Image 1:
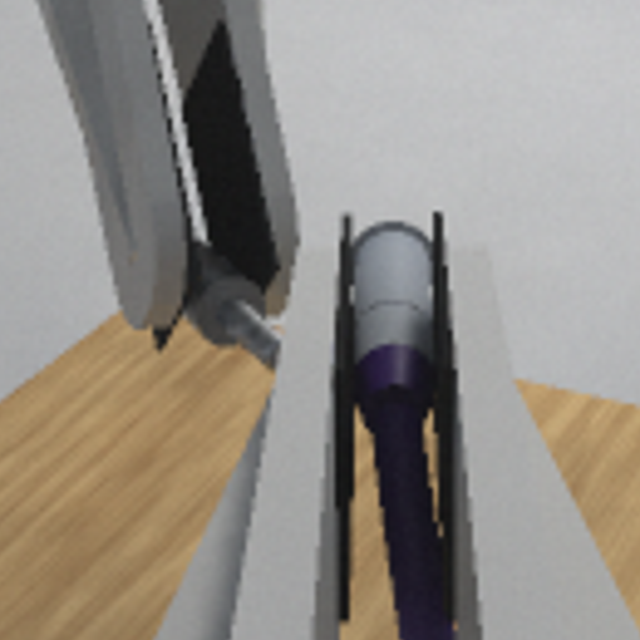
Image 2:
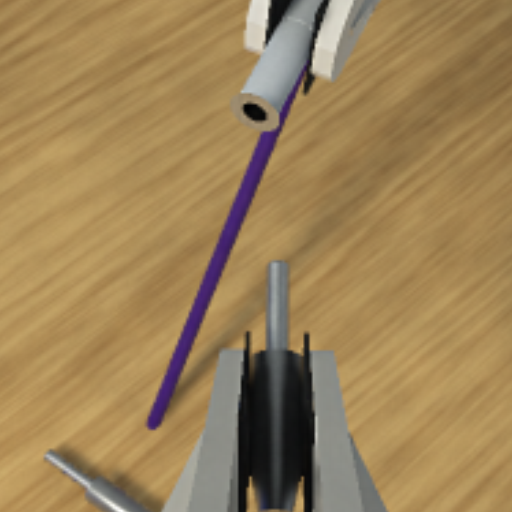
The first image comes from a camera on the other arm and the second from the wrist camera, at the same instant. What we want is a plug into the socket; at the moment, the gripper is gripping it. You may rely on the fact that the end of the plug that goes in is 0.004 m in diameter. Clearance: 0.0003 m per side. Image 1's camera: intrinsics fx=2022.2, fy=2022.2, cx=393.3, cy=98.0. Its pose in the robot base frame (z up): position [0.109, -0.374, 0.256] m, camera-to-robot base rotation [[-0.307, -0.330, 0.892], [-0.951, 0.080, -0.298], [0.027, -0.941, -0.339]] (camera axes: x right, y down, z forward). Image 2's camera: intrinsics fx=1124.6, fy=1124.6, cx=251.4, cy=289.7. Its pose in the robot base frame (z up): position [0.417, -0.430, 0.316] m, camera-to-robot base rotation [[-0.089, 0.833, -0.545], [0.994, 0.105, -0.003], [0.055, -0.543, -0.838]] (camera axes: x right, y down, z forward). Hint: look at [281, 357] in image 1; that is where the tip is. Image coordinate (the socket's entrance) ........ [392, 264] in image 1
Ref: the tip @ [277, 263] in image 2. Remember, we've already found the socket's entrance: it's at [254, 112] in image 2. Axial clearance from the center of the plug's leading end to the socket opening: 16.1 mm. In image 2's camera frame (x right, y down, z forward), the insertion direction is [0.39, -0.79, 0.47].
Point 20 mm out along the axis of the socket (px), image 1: [392, 199]
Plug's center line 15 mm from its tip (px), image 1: [239, 319]
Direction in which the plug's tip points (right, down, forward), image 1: [0.38, 0.18, -0.91]
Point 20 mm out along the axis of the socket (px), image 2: [207, 200]
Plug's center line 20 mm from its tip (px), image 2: [276, 369]
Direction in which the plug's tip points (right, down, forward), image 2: [0.02, -0.91, 0.42]
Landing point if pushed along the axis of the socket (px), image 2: [311, 194]
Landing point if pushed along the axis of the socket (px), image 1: [273, 420]

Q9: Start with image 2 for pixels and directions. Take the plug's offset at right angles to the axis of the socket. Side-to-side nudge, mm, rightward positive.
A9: -15.5 mm

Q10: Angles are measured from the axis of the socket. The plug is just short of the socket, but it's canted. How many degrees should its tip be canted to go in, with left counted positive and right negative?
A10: -23°

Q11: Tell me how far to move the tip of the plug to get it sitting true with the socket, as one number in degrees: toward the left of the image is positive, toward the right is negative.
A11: -23°

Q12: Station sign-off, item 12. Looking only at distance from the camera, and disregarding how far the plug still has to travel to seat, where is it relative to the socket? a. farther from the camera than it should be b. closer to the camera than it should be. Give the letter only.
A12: a

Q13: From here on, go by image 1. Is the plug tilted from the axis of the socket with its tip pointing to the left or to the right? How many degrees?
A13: 22° right

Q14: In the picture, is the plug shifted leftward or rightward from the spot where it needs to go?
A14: It's shifted leftward.

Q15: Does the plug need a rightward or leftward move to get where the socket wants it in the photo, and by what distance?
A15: Rightward, 11.2 mm

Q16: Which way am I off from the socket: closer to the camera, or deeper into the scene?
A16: Deeper into the scene.

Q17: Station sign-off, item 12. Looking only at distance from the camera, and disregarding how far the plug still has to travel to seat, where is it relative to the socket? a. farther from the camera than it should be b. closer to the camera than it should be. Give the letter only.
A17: a
